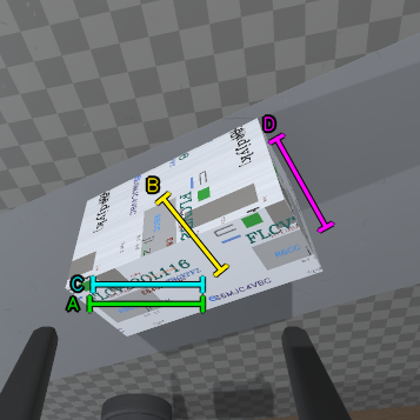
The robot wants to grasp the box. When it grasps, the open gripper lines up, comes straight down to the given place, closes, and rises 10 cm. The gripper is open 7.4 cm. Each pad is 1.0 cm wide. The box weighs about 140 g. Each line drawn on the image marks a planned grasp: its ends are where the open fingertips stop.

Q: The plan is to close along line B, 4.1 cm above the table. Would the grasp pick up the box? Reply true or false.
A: true
